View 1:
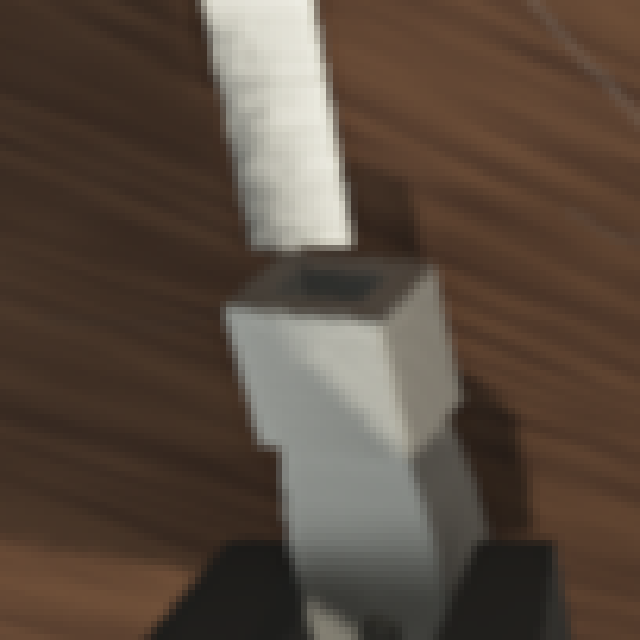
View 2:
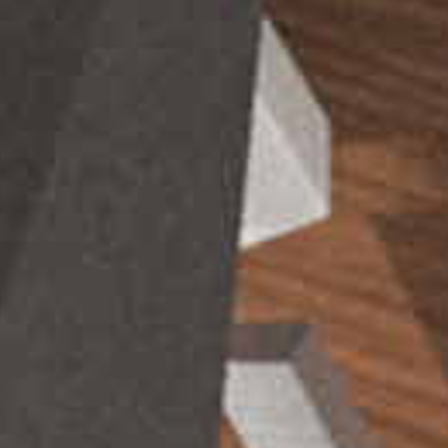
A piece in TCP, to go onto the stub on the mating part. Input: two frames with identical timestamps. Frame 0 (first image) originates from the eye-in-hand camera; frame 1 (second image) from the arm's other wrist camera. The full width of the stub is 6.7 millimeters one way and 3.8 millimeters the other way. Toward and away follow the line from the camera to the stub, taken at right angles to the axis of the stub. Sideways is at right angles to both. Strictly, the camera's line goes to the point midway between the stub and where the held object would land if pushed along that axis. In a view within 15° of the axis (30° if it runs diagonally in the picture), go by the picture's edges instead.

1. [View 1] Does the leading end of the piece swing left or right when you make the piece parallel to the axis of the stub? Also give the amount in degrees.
Right, 3°
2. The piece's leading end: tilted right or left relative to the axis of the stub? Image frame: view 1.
Left
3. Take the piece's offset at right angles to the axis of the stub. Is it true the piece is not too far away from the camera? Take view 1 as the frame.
No
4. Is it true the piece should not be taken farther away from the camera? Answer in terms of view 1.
Yes
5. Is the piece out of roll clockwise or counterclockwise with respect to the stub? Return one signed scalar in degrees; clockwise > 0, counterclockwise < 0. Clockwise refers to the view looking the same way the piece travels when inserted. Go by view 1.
-23
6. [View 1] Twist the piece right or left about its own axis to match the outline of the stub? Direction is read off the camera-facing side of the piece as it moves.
Right
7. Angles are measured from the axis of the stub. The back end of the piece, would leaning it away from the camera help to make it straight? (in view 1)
Yes
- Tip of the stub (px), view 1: [302, 233]
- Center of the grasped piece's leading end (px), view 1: [330, 284]
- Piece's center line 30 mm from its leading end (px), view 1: [404, 601]
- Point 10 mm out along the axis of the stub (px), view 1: [323, 354]
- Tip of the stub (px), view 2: [255, 341]
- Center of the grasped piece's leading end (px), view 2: [239, 202]
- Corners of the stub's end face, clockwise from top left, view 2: [222, 320], [311, 319], [289, 362], [199, 363]
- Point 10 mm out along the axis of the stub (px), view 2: [196, 231]
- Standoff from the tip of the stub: 7.2 mm
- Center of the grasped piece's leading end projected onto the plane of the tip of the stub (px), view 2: [280, 279]
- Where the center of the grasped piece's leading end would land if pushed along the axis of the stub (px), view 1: [315, 198]
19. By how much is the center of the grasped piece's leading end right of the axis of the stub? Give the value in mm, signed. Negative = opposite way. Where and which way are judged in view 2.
3.2
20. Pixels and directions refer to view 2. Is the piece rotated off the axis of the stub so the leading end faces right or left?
Right
